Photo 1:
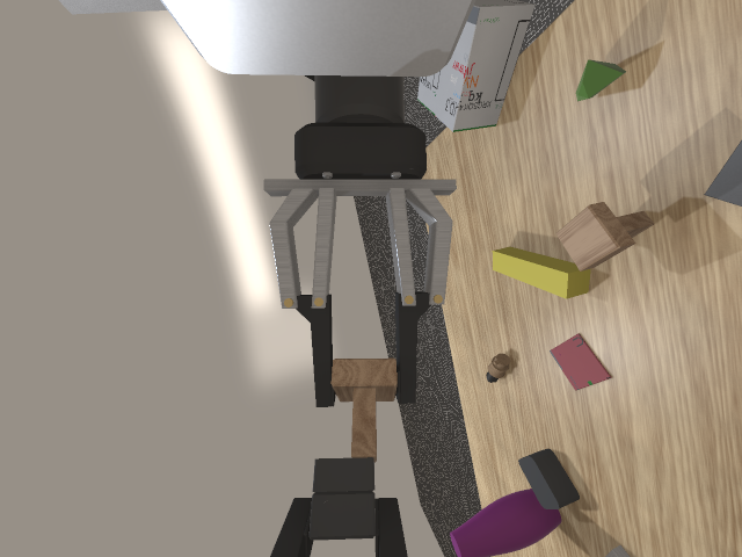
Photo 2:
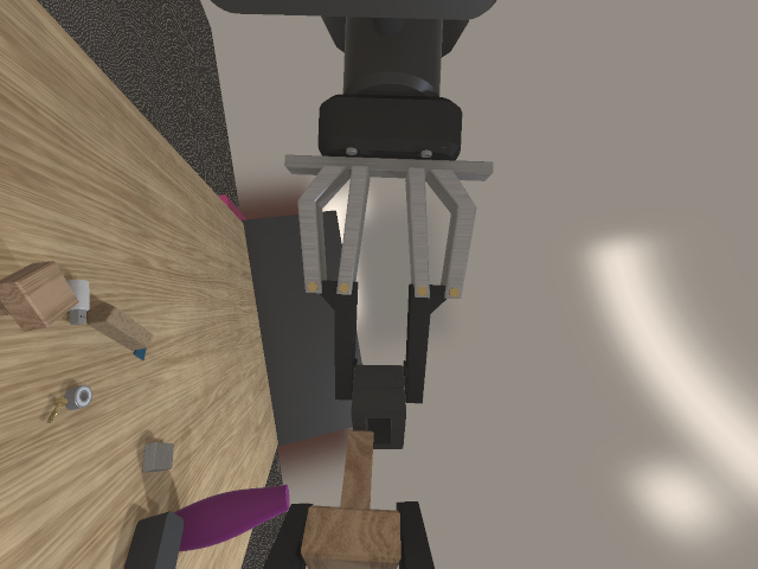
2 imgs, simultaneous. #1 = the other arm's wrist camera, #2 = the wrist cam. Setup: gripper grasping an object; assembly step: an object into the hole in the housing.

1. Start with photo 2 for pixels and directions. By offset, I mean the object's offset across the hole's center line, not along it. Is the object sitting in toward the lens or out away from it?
out
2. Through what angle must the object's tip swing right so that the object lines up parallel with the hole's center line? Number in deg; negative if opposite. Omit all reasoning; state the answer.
-1.3
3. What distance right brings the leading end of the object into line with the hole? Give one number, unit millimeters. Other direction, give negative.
8.0
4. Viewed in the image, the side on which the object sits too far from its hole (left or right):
Left
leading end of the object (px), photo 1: (364, 461)
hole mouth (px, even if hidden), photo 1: (346, 461)
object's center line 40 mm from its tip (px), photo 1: (365, 376)
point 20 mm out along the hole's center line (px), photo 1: (347, 413)
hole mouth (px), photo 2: (378, 431)
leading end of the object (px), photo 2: (361, 441)
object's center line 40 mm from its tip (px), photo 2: (352, 554)
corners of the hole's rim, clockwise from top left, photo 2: (365, 418), (392, 418), (391, 443), (367, 443)
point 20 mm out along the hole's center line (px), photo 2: (378, 481)
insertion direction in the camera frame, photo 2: [0.01, -0.61, 0.79]
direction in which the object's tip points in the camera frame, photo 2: [0.04, -0.61, 0.79]
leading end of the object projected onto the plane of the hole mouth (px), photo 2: (361, 440)
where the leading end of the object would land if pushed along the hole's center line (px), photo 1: (364, 462)
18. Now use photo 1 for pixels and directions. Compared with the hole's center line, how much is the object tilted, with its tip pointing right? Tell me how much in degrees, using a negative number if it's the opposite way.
-1.3
